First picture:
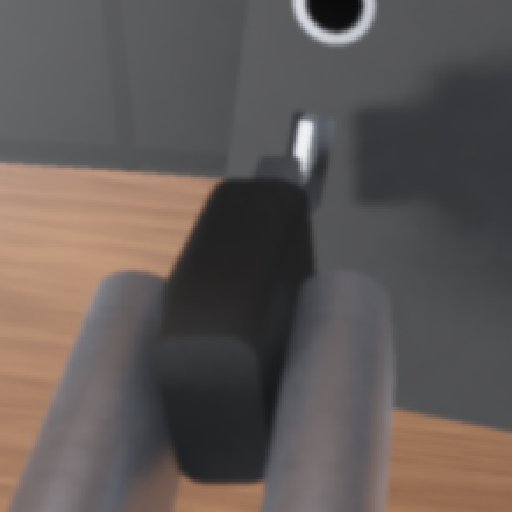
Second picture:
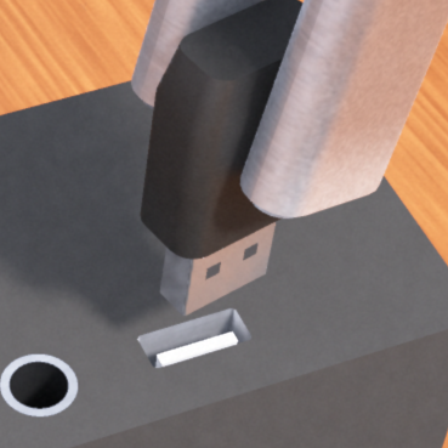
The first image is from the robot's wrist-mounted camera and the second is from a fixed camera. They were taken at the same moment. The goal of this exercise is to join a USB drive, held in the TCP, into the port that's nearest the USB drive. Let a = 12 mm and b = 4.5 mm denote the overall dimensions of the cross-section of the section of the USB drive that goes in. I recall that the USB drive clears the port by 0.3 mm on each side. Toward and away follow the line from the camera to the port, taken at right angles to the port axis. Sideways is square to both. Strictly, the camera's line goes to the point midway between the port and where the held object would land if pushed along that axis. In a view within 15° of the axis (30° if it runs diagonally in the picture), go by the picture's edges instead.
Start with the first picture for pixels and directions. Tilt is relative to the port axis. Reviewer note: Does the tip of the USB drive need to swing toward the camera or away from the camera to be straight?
The tip needs to swing 1.6° away from the camera.

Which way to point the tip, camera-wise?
Away from the camera.

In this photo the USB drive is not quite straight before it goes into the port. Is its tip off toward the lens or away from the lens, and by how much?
Toward the lens, 1.6°

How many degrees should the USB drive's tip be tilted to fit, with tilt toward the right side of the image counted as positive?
2.2°

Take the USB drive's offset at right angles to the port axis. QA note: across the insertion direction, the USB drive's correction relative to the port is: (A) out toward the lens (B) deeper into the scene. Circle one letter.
A

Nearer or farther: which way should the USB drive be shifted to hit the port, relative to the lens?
Nearer

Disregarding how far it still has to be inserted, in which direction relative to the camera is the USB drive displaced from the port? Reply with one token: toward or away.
away

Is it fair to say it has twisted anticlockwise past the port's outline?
Yes

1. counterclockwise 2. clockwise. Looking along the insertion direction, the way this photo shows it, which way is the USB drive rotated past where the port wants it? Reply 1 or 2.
1
